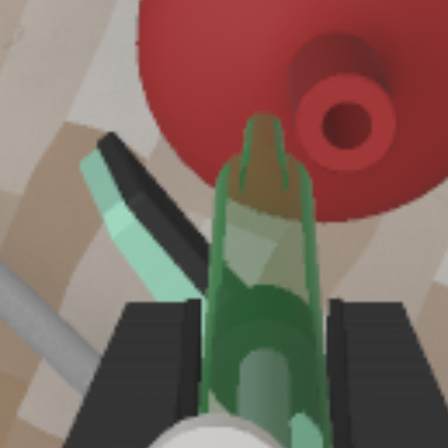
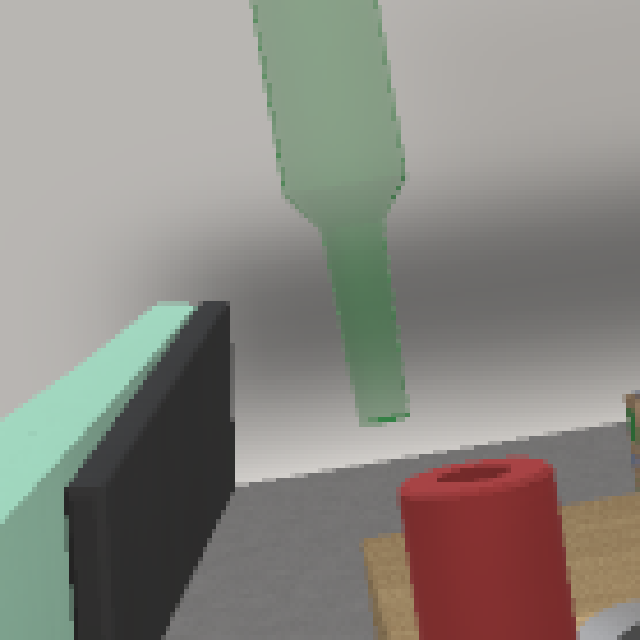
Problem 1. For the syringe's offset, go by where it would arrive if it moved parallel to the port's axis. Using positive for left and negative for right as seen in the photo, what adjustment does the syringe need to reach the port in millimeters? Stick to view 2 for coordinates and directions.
-6.0 mm
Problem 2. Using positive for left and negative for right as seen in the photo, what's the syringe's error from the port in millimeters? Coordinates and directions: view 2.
+6.0 mm
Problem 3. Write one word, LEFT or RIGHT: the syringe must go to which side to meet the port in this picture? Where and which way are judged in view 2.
RIGHT
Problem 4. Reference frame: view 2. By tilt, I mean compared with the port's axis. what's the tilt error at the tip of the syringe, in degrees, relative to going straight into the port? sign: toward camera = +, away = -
+2°
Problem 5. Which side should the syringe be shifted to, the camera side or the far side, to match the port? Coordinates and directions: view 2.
The camera side, 7.1 mm.
